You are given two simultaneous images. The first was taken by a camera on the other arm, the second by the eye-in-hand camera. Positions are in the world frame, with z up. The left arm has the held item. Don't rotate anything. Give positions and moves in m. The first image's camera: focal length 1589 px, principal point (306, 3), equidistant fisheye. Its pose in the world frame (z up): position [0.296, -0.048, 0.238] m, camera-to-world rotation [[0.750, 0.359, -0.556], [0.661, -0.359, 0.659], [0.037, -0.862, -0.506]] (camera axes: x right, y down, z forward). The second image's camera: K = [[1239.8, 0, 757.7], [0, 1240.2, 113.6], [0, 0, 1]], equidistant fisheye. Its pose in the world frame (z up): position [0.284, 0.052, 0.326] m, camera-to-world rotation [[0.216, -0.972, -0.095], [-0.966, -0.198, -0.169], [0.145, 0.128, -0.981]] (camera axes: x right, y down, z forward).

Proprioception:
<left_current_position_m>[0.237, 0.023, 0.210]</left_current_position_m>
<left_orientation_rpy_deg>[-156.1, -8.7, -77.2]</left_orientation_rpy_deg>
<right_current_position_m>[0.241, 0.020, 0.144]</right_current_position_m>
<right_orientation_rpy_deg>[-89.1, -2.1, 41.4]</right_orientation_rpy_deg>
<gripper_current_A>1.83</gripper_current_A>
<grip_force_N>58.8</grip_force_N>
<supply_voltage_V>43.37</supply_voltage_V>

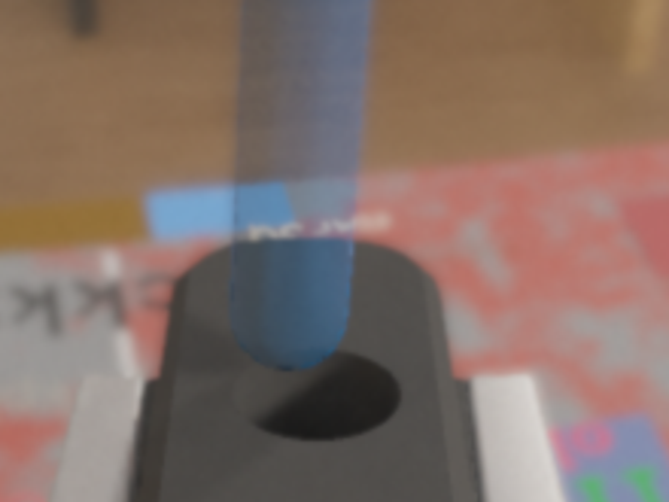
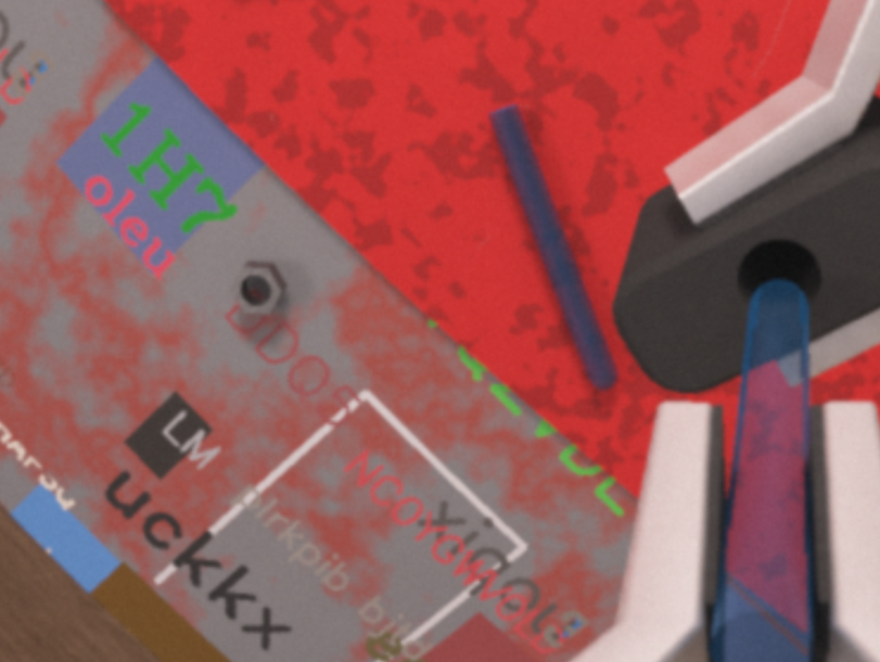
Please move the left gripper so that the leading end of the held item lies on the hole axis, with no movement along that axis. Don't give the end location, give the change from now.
[0.002, 0.001, 0.000]

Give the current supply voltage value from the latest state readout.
43.37 V
